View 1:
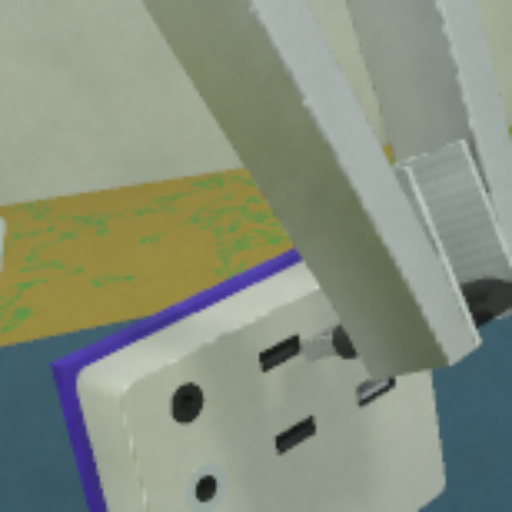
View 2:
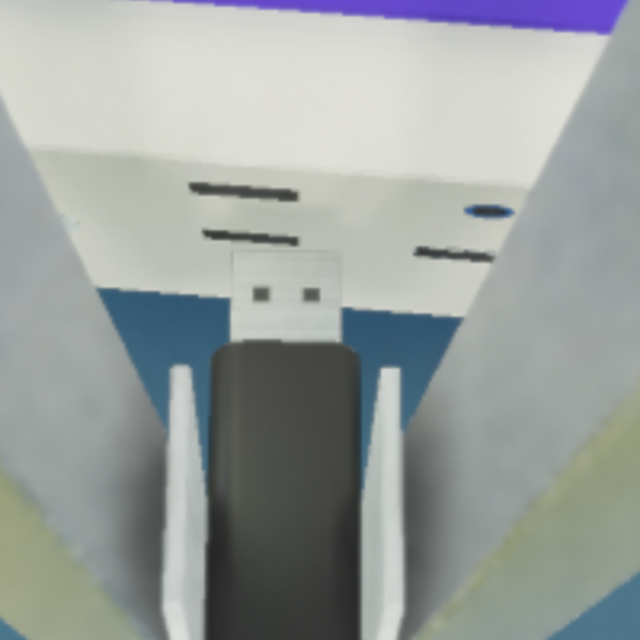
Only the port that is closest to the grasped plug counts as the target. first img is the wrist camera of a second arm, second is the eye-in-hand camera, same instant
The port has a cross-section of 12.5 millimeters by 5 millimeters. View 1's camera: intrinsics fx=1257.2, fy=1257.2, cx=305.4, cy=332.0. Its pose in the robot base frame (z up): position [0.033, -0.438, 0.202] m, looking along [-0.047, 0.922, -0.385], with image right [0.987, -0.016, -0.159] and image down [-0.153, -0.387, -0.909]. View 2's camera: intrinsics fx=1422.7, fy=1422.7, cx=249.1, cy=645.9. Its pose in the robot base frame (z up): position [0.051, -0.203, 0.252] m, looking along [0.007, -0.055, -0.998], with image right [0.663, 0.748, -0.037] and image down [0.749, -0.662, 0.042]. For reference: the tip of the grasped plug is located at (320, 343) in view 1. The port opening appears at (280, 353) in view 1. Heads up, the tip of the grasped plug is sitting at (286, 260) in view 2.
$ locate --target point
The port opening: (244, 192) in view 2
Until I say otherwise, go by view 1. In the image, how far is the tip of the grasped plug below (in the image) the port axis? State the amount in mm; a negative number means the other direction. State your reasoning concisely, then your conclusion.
Tip at (320, 343), port at (280, 353)
Gap along the axis ≈ 7.5 mm
Pushed straight in, it lands at (296, 337)
Its miss has a component of 19.7 px toward the top of the picture
Scale that way ≈ 4.43 px/mm
Offset = 19.7 / 4.43 = 4.4 mm
Answer: -4.4
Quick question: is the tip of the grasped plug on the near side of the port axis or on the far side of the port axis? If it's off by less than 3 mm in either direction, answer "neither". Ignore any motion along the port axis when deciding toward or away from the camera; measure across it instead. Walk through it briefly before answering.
View 1: tip at (320, 343), port at (280, 353)
View 2: tip at (286, 260), port at (244, 192)
Let g be the gap along the axis, d the offset away from view 1's camera, and s the offset downward in view 1
s ≈ -4.4 mm
In view 1 it looks 7.8 mm out along the axis: 0.7 g + 0.71 d + 0.01 s = 7.8
In view 2 it looks 5.4 mm across the axis (right is positive): 0.87 d - 0.5 s = 5.4
Solving: g = 7.5 mm, d = 3.7 mm
Answer: Far side
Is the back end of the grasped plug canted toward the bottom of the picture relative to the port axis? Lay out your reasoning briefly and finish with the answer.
Tip at (320, 343)
50 mm back along its center line: (490, 301)
If it were straight, that would be at (499, 389)
The difference has a component of 82.5 px toward the top of the picture
At about 5.15 px/mm, that's 82.5 / 5.15 = 16.0 mm
Its back end leans asin(16.0 / 50) = 19° that way, so its tip points toward the bottom of the picture
Answer: No
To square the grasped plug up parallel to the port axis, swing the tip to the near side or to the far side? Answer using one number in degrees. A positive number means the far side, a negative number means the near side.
-7
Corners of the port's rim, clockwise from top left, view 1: (258, 353), (298, 332), (302, 352), (262, 373)
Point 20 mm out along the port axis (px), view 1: (343, 370)
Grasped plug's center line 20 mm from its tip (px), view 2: (284, 423)
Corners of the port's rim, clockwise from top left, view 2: (187, 181), (299, 190), (299, 202), (190, 193)
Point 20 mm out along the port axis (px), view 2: (228, 370)
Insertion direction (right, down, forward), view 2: [0.09, -1.00, -0.04]
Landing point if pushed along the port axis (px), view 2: (292, 191)
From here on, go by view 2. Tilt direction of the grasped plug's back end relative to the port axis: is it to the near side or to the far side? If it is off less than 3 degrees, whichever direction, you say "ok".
Near side
